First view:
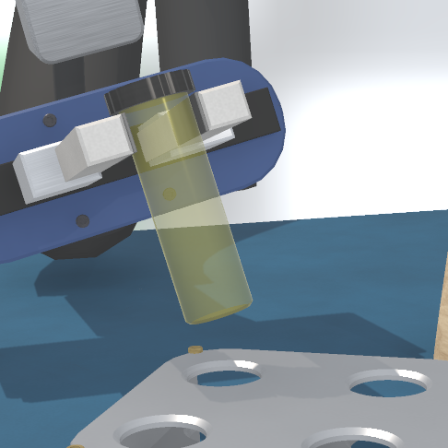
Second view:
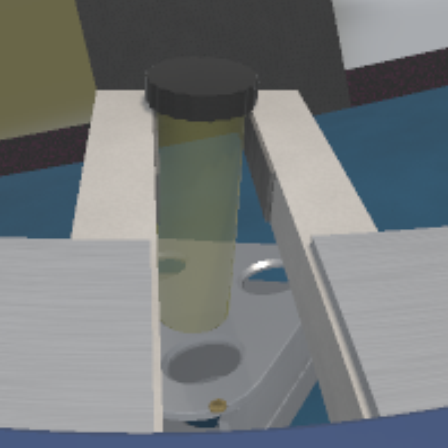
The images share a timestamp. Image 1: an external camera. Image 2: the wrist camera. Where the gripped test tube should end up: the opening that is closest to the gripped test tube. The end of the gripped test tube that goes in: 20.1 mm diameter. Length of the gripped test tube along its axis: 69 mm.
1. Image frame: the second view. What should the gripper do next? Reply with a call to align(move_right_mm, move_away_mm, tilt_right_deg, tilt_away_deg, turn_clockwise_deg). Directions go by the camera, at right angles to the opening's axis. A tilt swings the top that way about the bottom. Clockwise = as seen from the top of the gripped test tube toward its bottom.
align(0.0, 1.2, -12, 12, 0)
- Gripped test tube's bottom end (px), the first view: (220, 314)
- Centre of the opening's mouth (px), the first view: (223, 372)
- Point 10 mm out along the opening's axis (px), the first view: (222, 339)
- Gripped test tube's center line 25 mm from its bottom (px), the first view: (193, 230)
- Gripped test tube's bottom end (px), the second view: (191, 310)
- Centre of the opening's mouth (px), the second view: (202, 357)
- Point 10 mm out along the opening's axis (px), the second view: (196, 329)
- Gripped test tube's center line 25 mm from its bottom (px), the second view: (195, 237)
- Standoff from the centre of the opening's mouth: 17 mm
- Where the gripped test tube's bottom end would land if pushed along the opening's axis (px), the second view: (203, 360)
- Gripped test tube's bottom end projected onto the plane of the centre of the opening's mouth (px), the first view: (222, 371)
